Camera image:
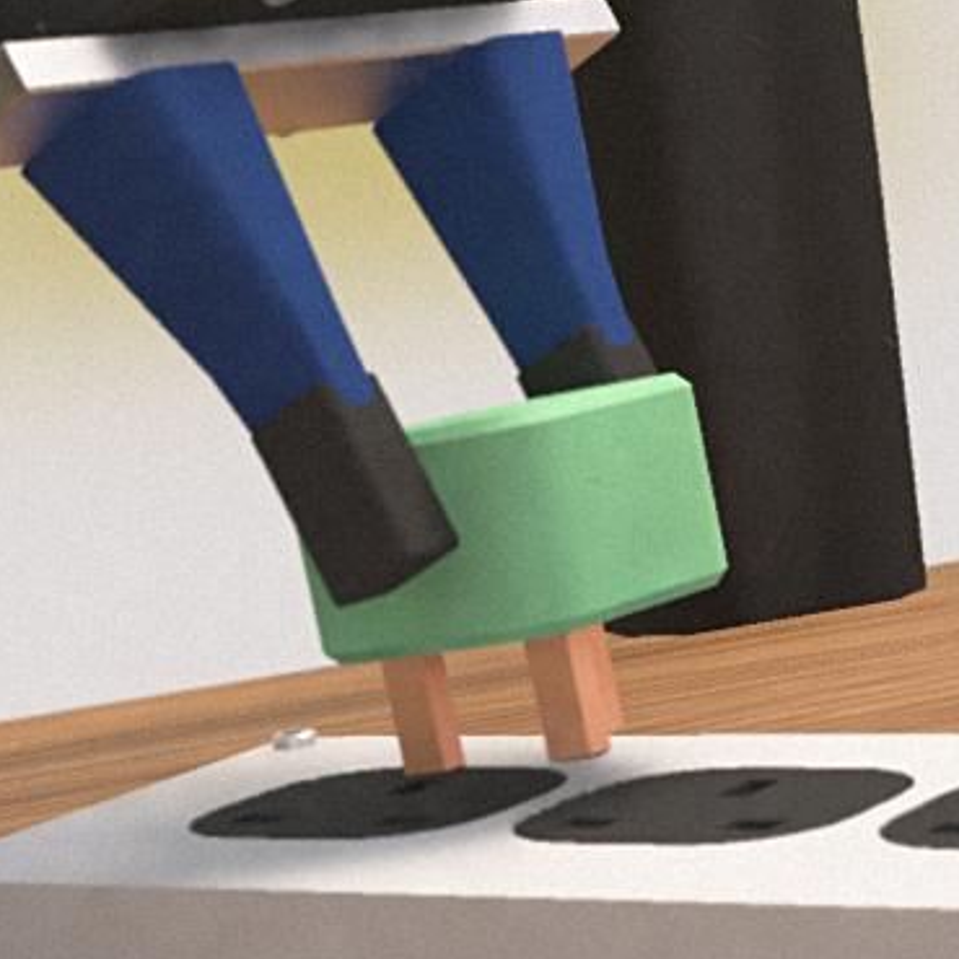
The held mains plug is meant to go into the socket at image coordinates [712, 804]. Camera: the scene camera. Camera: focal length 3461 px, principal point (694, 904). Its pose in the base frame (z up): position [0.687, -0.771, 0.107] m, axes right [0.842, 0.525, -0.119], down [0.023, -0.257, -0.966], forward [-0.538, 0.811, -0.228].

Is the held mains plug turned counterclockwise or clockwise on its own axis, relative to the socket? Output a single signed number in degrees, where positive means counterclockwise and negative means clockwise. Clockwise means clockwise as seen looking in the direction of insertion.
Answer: -2
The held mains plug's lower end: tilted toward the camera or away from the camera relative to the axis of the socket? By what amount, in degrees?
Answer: Toward, 3°
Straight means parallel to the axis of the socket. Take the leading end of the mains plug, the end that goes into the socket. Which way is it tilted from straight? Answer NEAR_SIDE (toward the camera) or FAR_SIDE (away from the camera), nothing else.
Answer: NEAR_SIDE
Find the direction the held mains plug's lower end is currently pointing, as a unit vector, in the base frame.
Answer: [0.10, 0.00, -1.00]
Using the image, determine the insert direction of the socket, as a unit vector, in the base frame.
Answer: [0.00, 0.00, -1.00]
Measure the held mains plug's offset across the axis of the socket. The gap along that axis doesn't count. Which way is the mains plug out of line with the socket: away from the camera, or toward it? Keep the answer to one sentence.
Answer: It is out of line away from the camera.
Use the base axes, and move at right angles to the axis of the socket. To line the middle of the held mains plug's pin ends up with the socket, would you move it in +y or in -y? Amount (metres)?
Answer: -y, 0.0109 m
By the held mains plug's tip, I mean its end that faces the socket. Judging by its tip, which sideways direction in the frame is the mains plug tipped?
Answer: Right
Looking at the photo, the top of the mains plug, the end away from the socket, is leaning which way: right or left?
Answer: left
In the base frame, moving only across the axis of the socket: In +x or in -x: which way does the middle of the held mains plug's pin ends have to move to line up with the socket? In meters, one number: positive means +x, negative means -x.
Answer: +0.0285
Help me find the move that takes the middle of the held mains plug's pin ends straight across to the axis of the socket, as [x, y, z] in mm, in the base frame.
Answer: [28.5, -10.9, 0.0]
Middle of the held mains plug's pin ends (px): (555, 748)
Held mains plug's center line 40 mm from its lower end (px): (485, 418)
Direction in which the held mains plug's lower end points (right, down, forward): [0.20, 0.97, 0.17]
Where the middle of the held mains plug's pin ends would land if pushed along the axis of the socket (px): (559, 781)
